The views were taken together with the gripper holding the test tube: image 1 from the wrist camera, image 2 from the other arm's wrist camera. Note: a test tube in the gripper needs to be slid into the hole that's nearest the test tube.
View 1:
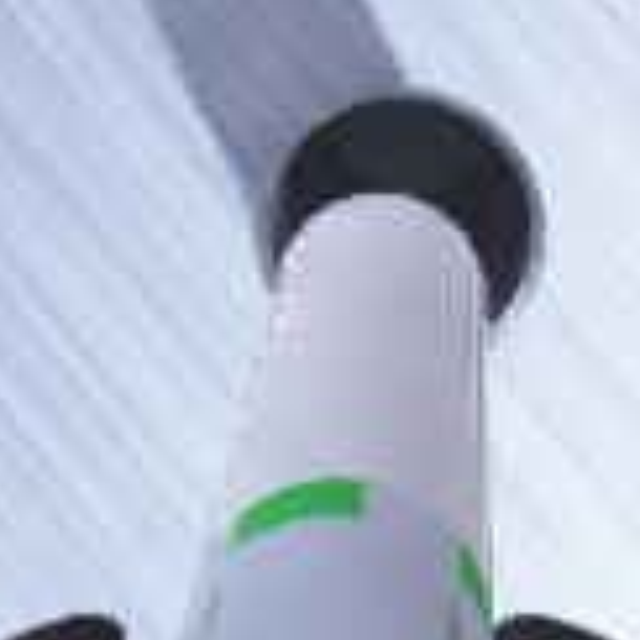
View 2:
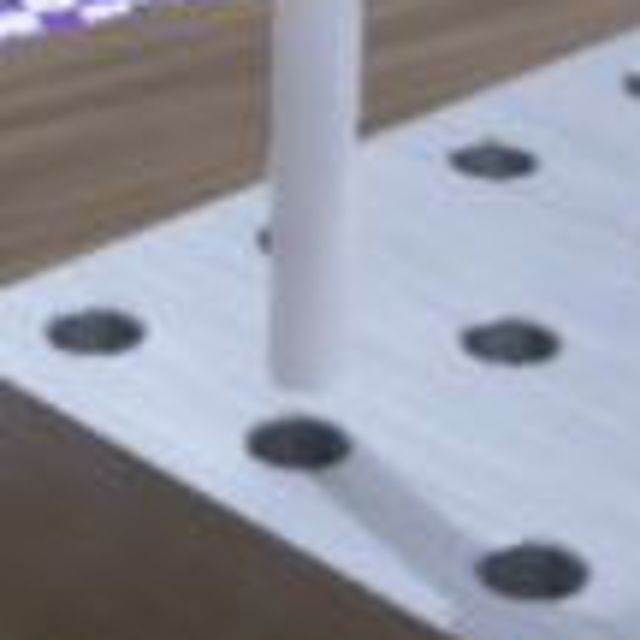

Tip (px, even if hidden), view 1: (381, 294)
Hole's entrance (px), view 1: (400, 232)
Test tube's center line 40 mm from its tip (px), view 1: (348, 565)
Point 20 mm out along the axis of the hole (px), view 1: (385, 331)
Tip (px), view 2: (306, 376)
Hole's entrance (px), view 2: (299, 441)
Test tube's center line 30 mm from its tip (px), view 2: (314, 110)
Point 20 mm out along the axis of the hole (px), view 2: (306, 274)
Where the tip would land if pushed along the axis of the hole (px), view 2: (304, 435)
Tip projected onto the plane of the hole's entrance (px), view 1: (387, 260)
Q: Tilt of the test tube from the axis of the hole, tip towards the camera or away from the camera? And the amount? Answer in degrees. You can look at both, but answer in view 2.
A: 0 deg
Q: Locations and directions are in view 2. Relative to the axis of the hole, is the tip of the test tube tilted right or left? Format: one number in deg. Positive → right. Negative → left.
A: 0
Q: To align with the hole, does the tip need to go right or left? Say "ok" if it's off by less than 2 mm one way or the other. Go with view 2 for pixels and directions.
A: ok
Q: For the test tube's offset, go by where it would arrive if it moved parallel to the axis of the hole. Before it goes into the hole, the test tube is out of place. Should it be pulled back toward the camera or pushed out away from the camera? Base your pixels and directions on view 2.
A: Pulled back
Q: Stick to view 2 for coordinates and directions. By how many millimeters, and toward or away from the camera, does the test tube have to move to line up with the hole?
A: 1 mm toward the camera.
